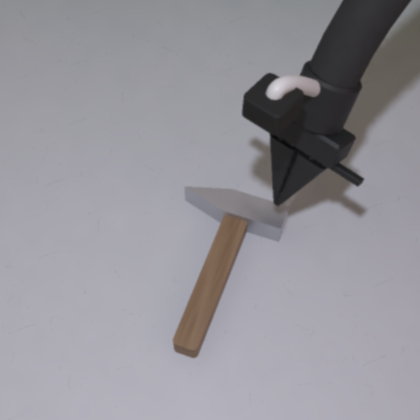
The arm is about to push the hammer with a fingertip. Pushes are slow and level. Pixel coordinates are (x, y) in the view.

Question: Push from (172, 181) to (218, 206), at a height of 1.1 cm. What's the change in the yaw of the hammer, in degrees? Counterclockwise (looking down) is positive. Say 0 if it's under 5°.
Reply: 12
